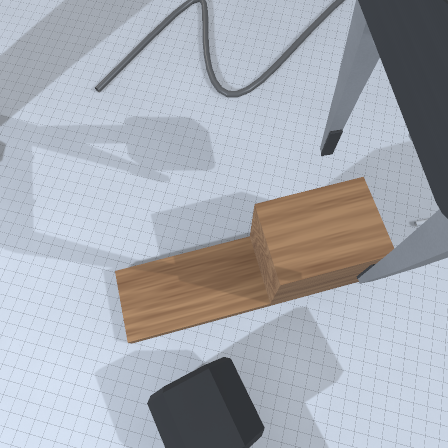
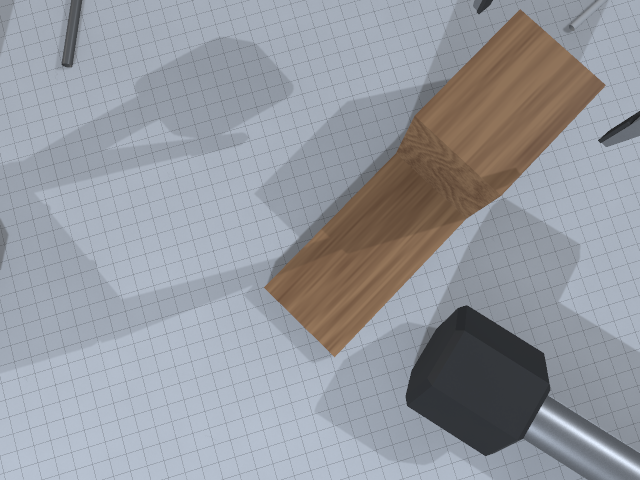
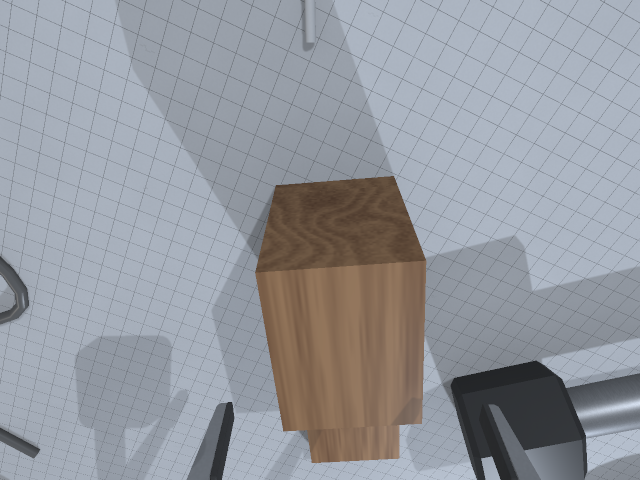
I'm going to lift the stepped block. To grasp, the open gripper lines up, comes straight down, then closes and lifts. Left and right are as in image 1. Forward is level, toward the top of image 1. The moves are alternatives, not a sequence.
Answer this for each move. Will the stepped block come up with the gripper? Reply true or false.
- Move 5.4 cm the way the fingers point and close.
true
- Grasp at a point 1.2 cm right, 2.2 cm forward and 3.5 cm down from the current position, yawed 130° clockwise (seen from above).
false
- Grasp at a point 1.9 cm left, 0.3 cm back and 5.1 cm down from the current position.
true
